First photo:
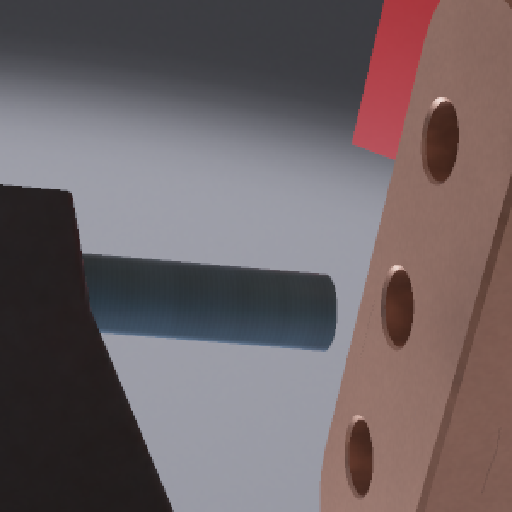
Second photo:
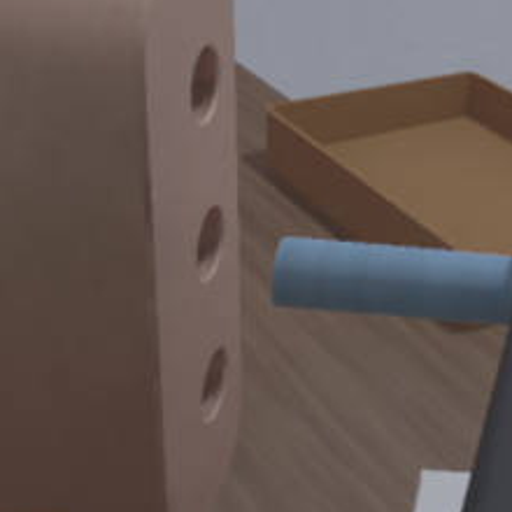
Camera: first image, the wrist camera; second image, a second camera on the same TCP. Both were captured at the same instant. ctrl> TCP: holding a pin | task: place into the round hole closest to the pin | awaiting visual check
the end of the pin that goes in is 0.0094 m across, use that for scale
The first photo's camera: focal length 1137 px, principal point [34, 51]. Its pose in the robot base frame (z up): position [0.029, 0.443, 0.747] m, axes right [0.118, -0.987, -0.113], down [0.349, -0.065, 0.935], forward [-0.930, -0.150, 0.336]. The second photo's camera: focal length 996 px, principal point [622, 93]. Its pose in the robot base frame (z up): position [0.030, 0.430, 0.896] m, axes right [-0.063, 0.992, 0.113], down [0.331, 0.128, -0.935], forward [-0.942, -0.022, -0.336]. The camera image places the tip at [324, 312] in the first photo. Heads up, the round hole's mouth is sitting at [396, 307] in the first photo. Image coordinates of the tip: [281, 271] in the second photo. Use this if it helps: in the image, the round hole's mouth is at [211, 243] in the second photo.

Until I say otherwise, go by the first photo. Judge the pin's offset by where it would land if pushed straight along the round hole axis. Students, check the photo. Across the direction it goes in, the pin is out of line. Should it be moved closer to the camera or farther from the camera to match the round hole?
Farther
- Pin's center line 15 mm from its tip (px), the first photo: [206, 302]
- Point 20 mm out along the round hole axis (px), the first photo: [244, 294]
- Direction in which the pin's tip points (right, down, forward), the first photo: [0.99, 0.10, 0.06]
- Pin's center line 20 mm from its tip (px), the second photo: [427, 283]
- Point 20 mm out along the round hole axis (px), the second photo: [355, 255]
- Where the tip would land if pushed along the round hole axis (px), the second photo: [199, 264]
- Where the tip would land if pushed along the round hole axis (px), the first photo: [409, 319]
